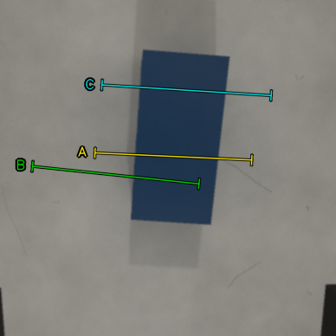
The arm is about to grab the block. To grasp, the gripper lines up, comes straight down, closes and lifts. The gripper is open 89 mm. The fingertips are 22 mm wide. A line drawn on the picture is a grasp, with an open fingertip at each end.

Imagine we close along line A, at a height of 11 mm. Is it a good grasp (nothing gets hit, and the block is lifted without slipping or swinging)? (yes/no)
yes
